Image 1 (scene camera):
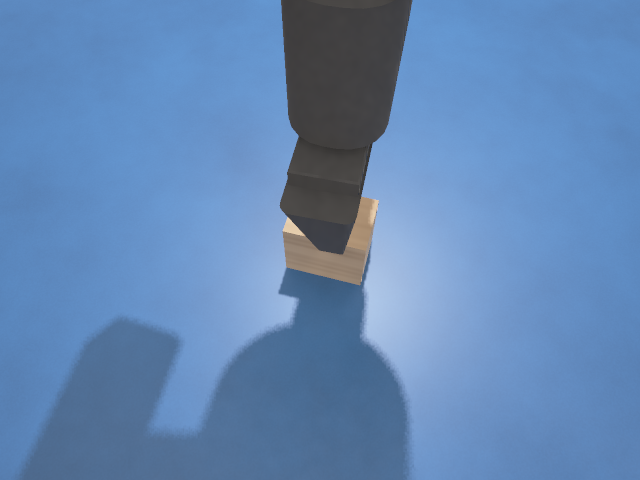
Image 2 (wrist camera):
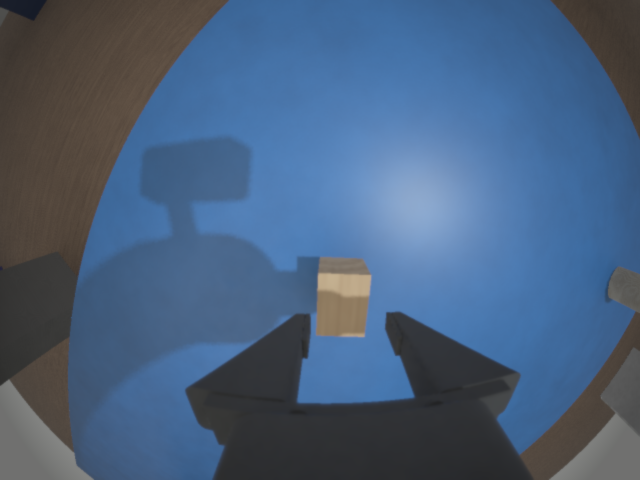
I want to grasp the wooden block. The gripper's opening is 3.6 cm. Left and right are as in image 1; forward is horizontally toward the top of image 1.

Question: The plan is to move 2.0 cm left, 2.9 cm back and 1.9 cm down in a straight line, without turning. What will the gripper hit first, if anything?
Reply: The wooden block
